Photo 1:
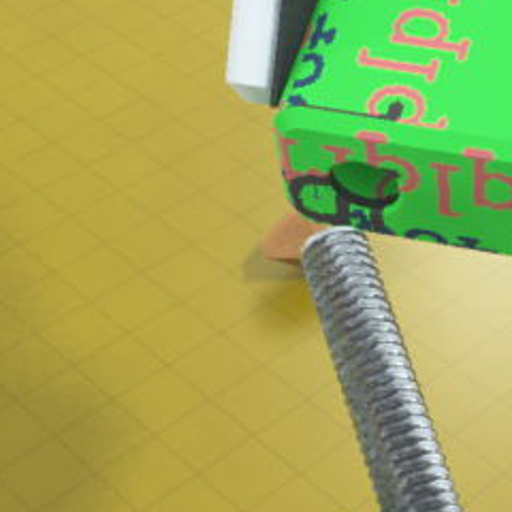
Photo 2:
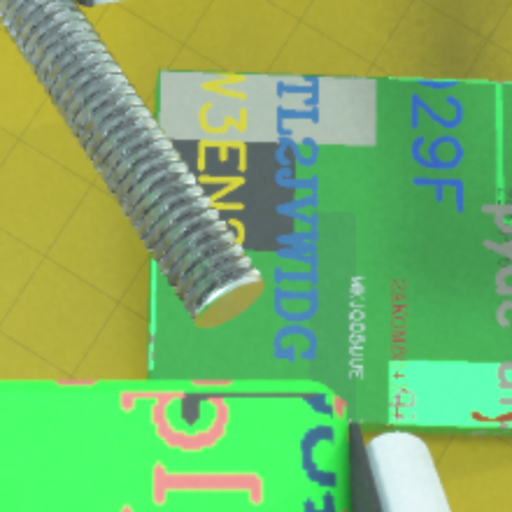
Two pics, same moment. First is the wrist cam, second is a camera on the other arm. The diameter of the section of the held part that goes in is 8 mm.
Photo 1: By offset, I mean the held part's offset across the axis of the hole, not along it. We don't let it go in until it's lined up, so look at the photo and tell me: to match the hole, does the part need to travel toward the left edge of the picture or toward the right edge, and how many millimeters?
Toward the right edge, 1.2 mm
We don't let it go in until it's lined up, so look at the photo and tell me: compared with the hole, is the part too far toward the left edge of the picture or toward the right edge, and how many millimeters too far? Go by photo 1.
Toward the left edge, 1.2 mm
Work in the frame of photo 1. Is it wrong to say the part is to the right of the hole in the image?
Yes
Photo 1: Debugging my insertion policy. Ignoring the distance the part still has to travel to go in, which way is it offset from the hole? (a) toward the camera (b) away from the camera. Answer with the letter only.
a
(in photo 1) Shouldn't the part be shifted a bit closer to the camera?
No
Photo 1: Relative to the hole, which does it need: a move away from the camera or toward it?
away
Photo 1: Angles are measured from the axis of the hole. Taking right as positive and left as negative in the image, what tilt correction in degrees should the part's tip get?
29°
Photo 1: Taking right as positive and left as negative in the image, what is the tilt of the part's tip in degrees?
-29°
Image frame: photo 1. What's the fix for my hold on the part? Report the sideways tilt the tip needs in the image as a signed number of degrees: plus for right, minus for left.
29°
